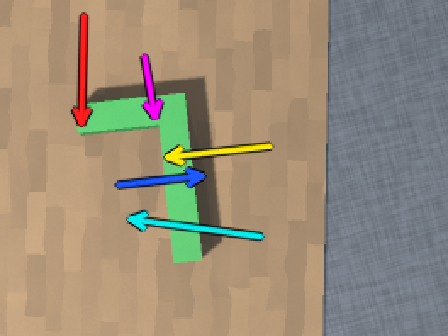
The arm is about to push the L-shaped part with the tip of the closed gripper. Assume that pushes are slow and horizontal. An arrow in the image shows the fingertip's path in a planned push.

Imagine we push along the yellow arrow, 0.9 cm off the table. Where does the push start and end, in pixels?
From (269, 146) to (167, 157)

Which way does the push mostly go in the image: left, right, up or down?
left

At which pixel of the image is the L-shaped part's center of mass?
(159, 158)

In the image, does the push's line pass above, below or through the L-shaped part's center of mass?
Through it

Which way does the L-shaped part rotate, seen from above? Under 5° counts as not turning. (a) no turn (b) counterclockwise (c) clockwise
a
